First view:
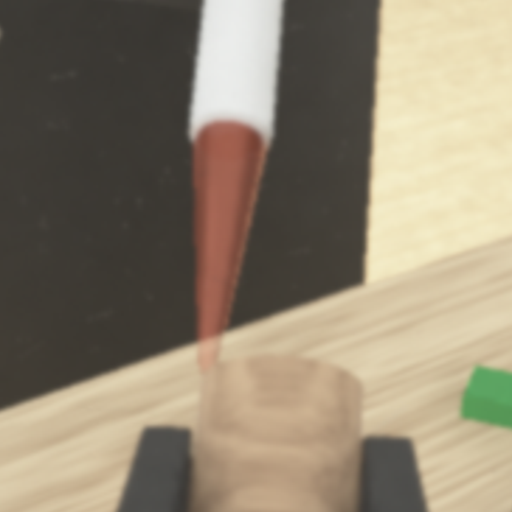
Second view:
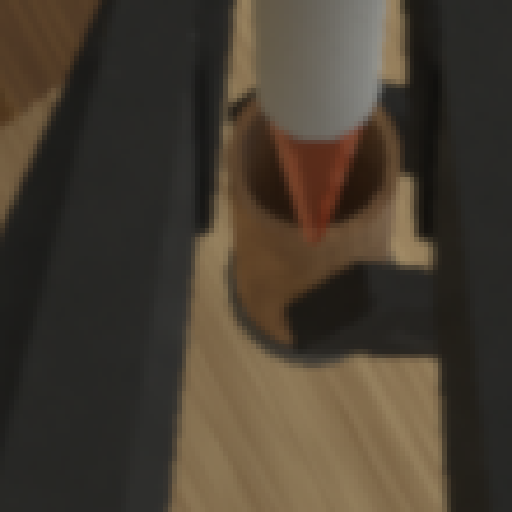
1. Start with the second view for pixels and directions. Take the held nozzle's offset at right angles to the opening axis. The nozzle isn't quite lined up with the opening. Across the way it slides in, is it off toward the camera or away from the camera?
toward
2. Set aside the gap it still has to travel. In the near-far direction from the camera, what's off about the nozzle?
It's too near the camera.
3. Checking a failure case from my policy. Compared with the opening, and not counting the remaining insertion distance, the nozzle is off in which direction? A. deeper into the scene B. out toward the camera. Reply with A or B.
B
